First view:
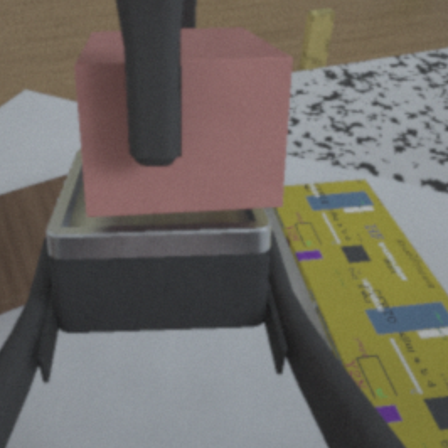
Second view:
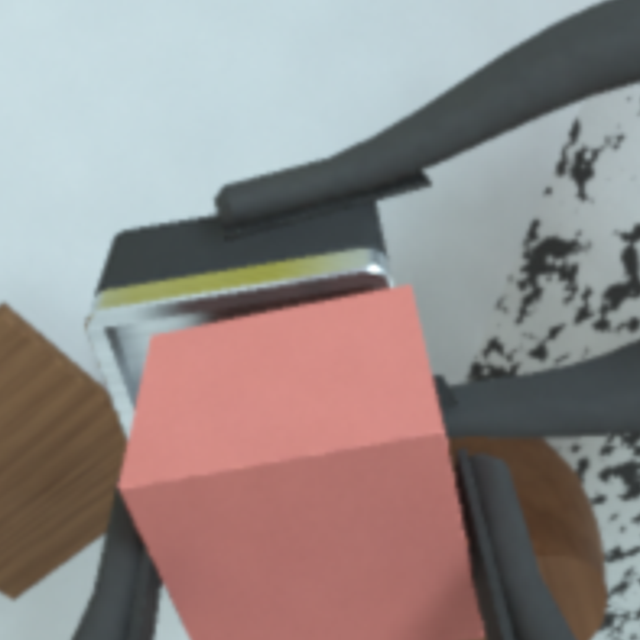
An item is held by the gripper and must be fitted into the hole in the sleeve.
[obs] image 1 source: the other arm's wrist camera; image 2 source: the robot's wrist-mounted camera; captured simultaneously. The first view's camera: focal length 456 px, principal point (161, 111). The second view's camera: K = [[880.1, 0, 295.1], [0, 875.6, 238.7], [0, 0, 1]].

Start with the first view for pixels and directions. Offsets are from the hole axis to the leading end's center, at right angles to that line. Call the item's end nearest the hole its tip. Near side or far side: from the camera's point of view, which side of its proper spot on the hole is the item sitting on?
Near side
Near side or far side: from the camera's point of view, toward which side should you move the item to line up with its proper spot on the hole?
Far side
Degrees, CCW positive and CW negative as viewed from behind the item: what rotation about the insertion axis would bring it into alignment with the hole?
-3°
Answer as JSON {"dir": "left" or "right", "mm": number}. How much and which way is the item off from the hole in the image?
{"dir": "right", "mm": 4}
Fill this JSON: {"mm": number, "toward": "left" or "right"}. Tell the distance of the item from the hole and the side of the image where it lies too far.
{"mm": 4, "toward": "right"}
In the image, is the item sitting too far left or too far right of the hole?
Right
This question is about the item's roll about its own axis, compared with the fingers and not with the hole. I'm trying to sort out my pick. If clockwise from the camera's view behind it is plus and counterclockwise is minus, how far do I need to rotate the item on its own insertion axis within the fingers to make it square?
11°
